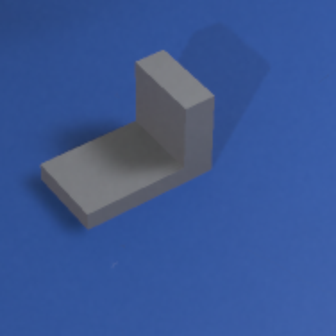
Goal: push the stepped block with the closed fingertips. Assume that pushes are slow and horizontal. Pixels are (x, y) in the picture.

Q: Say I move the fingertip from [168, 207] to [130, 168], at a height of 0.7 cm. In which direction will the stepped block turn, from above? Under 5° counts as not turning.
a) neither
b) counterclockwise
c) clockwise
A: c
